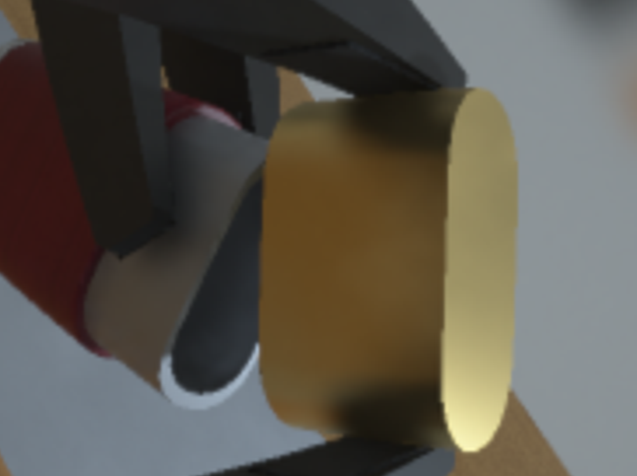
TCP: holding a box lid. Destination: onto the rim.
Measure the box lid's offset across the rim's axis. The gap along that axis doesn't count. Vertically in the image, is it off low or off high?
High
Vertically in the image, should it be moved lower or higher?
Lower
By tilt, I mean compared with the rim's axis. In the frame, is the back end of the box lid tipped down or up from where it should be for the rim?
up
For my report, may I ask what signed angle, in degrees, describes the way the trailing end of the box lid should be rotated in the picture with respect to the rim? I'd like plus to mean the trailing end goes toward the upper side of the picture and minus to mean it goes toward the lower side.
-21°
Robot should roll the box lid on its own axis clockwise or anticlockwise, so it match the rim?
clockwise
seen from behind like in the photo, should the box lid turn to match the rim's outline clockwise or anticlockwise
clockwise
